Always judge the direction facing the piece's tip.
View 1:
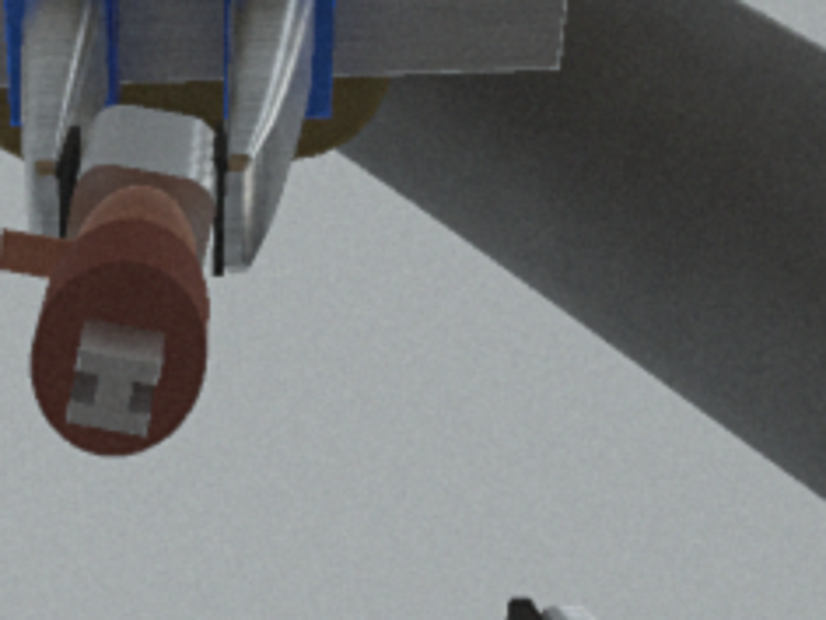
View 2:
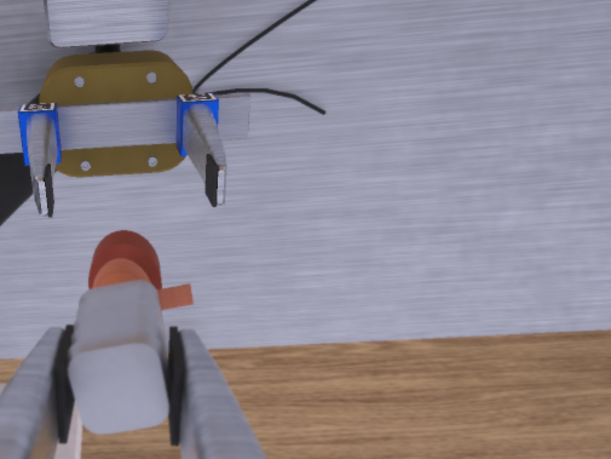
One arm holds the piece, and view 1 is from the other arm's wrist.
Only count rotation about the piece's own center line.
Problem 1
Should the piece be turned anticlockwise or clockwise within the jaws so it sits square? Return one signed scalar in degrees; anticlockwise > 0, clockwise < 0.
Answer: 11.9
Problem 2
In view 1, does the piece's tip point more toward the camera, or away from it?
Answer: toward
